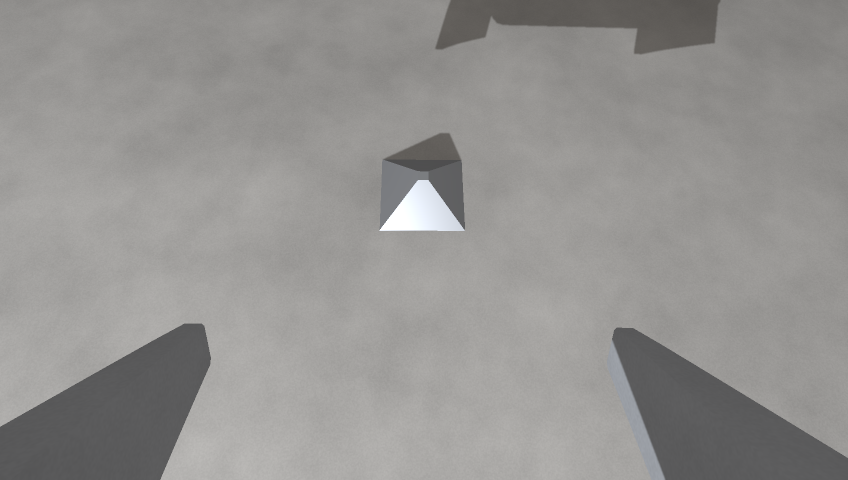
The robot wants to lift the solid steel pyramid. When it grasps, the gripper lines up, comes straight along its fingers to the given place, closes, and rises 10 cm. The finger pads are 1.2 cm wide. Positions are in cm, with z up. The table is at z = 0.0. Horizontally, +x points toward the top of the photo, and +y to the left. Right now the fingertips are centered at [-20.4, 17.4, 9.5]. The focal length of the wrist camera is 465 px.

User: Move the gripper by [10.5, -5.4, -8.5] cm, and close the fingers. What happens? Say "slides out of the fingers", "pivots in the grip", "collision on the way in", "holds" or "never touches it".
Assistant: collision on the way in

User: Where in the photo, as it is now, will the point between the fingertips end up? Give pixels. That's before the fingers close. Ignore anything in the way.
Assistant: [518, 177]

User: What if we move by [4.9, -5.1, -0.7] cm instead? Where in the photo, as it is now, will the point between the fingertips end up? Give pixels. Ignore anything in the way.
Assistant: [578, 191]

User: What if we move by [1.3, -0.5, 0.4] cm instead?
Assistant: [431, 290]
